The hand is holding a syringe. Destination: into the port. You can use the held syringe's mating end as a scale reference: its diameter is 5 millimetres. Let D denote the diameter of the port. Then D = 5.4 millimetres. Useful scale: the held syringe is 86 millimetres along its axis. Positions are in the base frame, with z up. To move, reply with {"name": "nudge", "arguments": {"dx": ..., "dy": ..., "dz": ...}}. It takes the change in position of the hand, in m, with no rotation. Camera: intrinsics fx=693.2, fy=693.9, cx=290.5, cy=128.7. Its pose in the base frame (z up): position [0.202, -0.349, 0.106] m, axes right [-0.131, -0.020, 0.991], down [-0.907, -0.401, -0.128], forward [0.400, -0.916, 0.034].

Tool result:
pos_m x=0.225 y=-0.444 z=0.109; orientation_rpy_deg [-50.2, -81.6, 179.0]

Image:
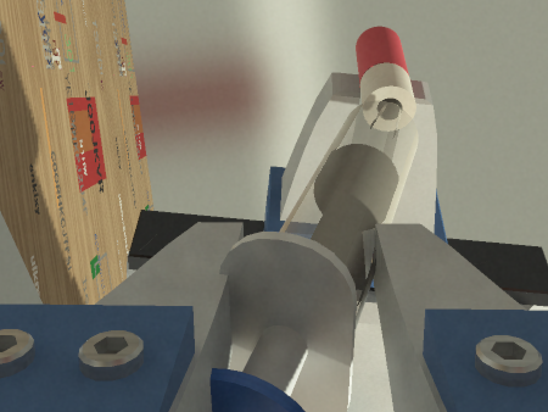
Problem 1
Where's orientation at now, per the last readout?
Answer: [-50.2, -81.6, 179.0]
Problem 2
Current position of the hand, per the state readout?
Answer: x=0.225 y=-0.444 z=0.109
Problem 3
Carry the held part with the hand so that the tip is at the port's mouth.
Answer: {"name": "nudge", "arguments": {"dx": 0.001, "dy": -0.002, "dz": 0.000}}
